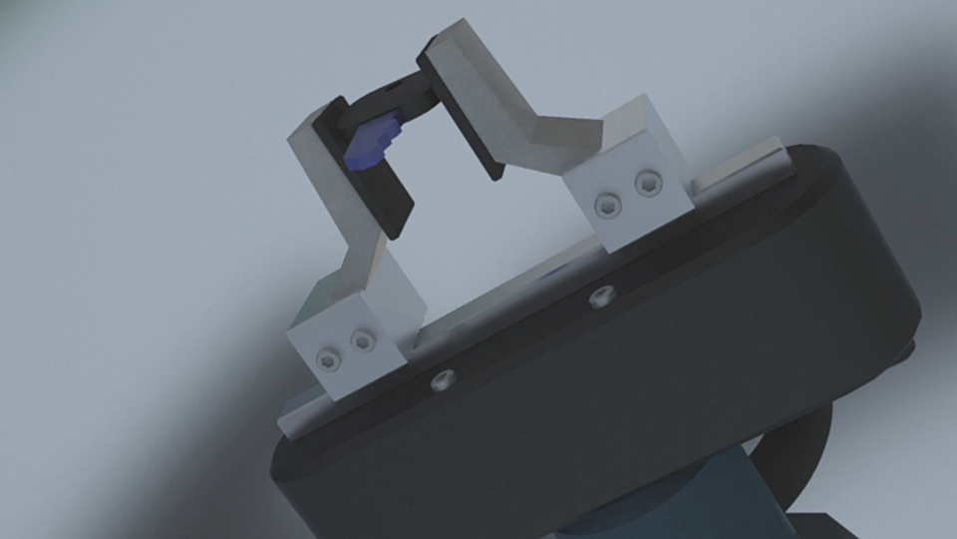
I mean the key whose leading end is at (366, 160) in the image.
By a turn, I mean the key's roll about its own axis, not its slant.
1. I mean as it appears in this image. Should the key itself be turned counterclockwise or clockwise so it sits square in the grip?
Counterclockwise
